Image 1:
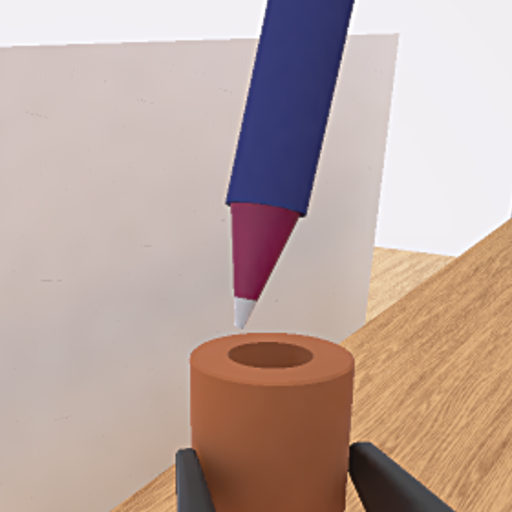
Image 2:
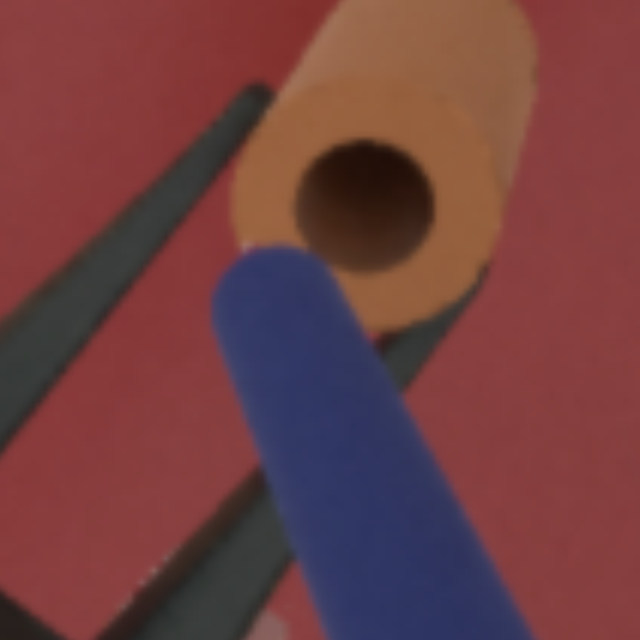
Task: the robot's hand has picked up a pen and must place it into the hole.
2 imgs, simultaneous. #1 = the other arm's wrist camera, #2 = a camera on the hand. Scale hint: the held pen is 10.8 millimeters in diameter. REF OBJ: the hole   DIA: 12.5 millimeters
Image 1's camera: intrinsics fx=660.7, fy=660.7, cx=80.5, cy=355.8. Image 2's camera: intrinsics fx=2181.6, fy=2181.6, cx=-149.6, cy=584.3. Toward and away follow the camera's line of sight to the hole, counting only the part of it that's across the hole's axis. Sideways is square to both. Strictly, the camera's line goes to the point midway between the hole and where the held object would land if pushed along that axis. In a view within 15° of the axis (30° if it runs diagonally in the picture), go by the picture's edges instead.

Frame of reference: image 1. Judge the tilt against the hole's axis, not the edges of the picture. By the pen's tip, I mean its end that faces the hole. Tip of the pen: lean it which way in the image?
Right
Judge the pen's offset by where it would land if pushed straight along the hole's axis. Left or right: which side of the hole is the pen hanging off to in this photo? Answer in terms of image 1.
left
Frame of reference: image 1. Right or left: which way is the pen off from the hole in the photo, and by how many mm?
Left, 4 mm
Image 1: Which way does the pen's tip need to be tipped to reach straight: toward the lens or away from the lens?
Away from the lens, by 14°.
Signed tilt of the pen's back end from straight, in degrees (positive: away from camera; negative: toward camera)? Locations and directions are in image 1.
+14°
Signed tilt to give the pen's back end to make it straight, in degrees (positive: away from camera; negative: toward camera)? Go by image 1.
-14°
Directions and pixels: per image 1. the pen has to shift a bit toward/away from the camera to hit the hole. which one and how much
away, 8 mm
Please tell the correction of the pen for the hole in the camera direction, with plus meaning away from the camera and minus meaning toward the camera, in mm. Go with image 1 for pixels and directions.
+8 mm
